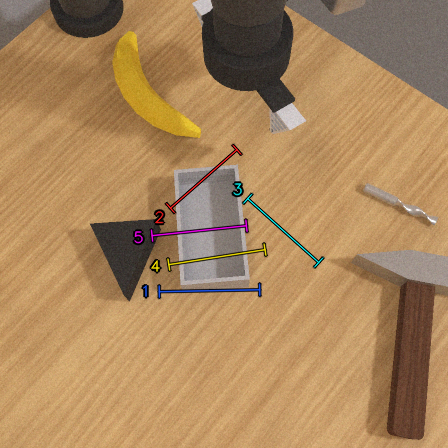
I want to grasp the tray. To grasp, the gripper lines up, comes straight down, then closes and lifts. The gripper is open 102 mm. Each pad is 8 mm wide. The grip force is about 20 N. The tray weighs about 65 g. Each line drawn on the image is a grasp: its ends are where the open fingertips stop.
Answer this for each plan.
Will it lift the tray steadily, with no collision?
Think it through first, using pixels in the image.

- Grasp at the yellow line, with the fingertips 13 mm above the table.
Open fingertips: (168, 264) and (264, 249)
Way in: clear.
The fingers overlap it by 21 mm from their tips.
Width at the pads: 68 mm
Once gripped, the pads press on it head-on.
Weight: about 65 g
Center of mass: (211, 229), 31 mm horizontally from the middle of where it's gripped
The pads can hold that.
Answer: Yes.
